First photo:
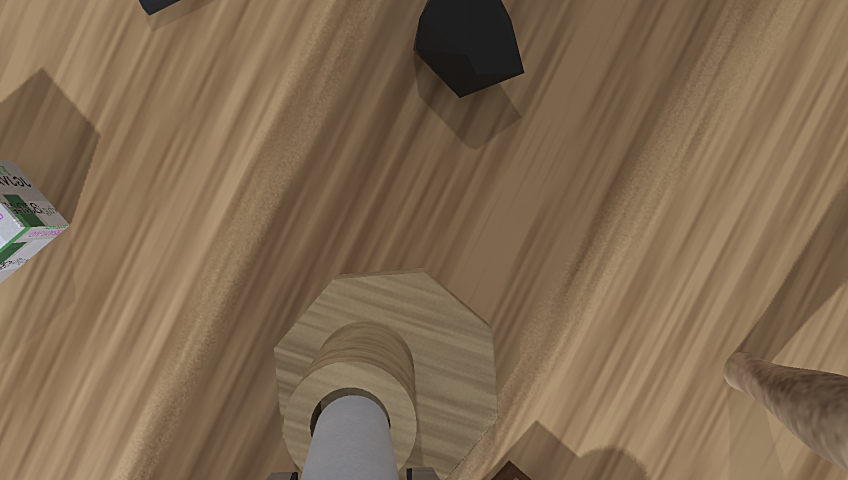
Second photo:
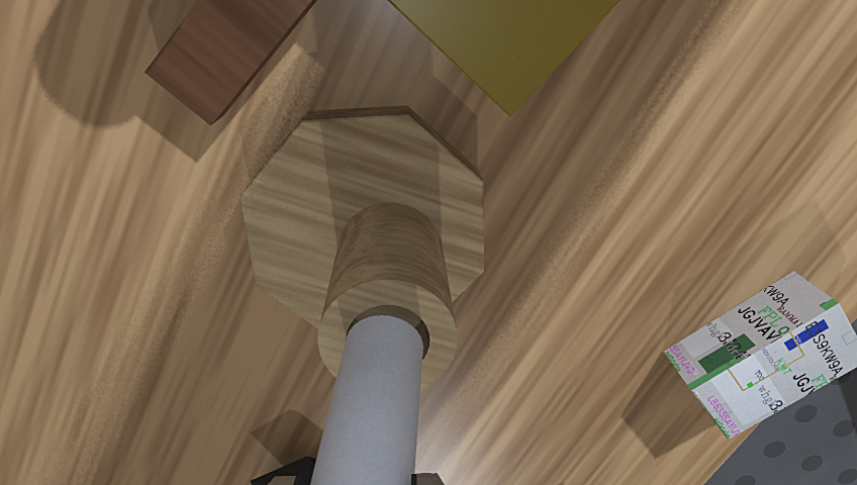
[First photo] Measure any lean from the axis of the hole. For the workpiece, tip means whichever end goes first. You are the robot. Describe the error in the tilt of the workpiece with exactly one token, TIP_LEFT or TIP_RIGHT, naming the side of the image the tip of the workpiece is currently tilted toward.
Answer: TIP_LEFT
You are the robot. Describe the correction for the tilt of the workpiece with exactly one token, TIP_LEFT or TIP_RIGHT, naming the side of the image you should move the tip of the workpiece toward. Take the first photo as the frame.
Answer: TIP_RIGHT
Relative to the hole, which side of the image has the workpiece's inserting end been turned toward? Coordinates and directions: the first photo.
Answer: Left
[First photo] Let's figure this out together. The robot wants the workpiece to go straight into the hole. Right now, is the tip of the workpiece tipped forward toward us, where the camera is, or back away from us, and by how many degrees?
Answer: Back away from us, 8 degrees.
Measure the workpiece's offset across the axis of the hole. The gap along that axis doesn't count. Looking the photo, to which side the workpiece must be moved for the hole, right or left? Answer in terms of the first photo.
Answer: Left
